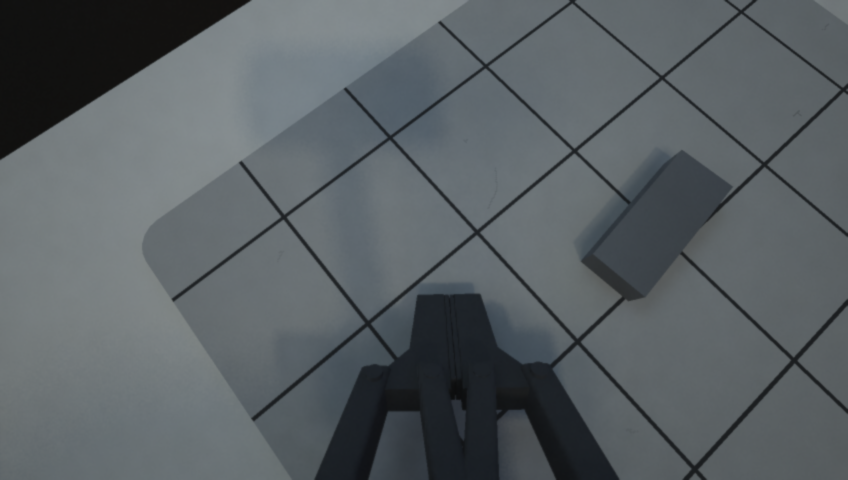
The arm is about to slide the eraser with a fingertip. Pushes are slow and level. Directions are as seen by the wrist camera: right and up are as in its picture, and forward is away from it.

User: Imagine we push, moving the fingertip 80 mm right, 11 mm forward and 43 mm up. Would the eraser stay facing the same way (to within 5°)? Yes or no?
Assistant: No

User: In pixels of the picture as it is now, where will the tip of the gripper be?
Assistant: [664, 183]

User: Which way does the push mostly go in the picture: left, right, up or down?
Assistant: right

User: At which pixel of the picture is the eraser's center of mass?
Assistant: [655, 224]
